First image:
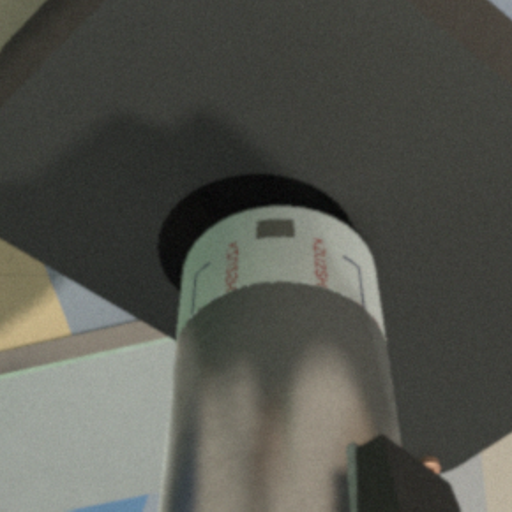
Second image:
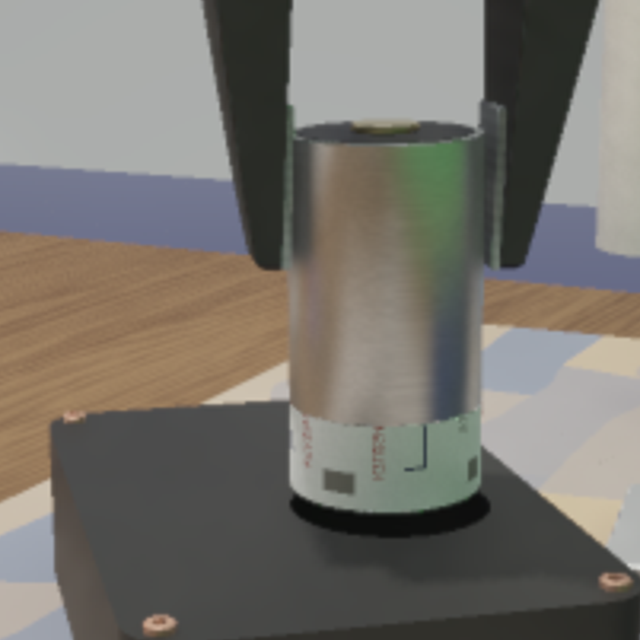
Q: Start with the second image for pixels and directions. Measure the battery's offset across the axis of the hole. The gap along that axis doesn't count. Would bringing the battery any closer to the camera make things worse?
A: No
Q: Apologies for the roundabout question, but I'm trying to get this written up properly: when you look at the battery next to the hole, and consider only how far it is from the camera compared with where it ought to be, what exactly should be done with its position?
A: Move it closer to the camera
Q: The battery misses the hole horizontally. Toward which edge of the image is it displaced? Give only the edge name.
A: left
